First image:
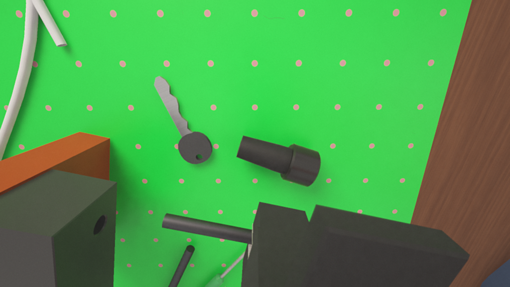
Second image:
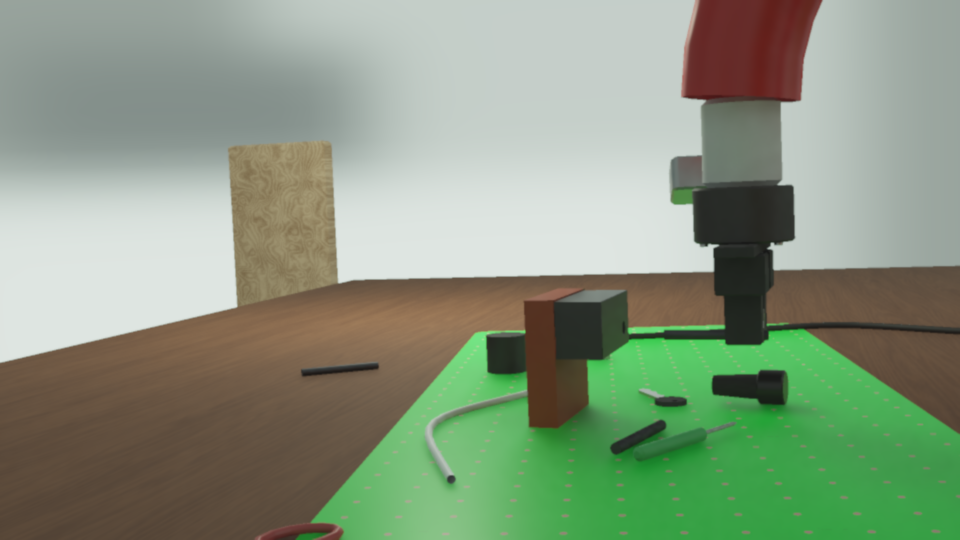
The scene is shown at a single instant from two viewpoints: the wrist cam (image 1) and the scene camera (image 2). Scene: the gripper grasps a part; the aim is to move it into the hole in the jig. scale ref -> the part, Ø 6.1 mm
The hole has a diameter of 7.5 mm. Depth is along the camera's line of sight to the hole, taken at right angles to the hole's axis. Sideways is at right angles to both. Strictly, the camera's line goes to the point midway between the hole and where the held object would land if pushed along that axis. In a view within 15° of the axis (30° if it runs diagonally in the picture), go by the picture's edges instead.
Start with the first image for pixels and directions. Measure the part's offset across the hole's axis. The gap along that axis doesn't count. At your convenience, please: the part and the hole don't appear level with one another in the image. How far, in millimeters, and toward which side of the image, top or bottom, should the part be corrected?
Toward the bottom, 6.3 mm
